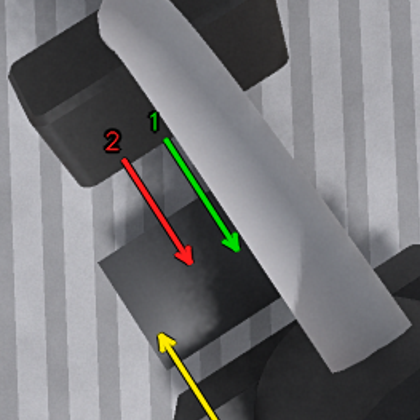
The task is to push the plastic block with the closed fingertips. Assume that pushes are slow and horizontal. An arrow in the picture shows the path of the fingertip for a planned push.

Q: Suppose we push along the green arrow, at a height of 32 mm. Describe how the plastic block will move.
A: It slides, and turns clockwise by about 35° (seen from above).

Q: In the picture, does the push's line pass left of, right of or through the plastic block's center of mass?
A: Right of it
